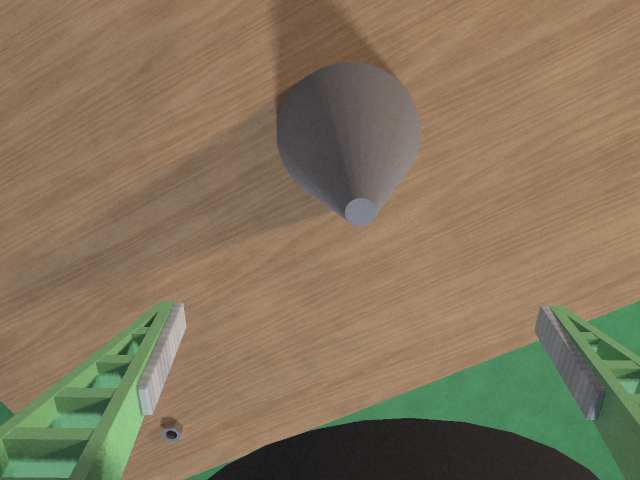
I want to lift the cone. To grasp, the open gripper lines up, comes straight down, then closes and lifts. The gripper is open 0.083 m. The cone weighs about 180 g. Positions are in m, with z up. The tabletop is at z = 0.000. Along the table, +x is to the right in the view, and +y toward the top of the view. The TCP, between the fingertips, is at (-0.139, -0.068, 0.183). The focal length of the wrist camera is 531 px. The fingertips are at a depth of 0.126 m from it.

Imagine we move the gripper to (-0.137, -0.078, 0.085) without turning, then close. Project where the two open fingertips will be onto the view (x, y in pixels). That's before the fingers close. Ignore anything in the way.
(248, 197) and (451, 199)

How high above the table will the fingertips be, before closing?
0.085 m

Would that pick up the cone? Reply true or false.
true
